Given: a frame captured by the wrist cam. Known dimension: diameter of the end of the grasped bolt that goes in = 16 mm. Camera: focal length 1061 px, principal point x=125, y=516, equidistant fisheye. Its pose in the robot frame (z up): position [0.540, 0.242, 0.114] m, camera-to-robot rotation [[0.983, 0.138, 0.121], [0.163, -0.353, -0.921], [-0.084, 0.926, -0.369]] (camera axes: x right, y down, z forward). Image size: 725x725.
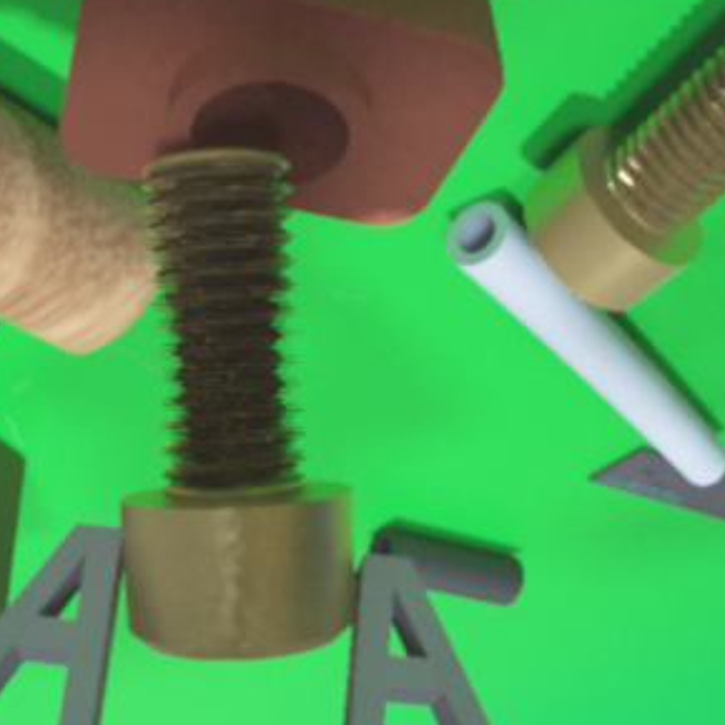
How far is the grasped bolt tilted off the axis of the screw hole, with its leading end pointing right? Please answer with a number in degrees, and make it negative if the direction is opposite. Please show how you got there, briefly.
Leading end at x=215, y=162
50 mm back along its center line: x=242, y=629
If it were straight, that would be at x=187, y=623
The difference has a component of 53.2 px right
At about 10.39 px/mm, that's 53.2 / 10.39 = 5.1 mm
Its rear end leans asin(5.1 / 50) = 6° that way, so its leading end points left
=> -6
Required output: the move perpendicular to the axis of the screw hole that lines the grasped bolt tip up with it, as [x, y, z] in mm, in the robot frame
[5.6, 1.3, 0.0]
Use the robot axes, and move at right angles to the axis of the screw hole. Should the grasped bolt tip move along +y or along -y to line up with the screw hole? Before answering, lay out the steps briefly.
Move right ≈ 5.8 mm, along [0.97, 0.23, 0.00]
Move farther from the camera ≈ 0.0 mm, along [0.23, -0.97, 0.00]
y: 5.8 × 0.23 + 0.0 × -0.97 = 1.3 mm
=> +y
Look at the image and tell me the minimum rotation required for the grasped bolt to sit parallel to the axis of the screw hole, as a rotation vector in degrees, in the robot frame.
[-28, -13, 0]
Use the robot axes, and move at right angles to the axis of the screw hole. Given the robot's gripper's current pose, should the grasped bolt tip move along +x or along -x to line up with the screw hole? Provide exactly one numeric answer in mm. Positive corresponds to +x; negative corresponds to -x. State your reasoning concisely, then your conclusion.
Move right ≈ 5.8 mm, along [0.97, 0.23, 0.00]
Move farther from the camera ≈ 0.0 mm, along [0.23, -0.97, 0.00]
x: 5.8 × 0.97 + 0.0 × 0.23 = 5.6 mm
=> 5.6
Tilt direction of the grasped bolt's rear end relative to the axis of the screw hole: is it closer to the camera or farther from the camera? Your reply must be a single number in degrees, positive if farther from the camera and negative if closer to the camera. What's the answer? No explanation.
30
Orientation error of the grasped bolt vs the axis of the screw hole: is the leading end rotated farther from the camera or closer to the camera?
closer
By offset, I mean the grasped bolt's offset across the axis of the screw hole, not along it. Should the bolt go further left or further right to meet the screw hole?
right
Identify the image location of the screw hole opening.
x=270, y=137
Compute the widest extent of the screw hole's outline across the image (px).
159 px
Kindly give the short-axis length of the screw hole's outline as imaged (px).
105 px
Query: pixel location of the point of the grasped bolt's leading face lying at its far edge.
x=212, y=175
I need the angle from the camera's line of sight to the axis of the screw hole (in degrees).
47°
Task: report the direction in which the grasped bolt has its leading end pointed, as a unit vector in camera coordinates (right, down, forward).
[-0.06, -0.99, -0.13]
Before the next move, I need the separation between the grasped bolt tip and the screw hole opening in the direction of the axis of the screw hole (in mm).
4.0 mm
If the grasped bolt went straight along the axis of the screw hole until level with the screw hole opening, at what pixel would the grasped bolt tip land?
x=216, y=135
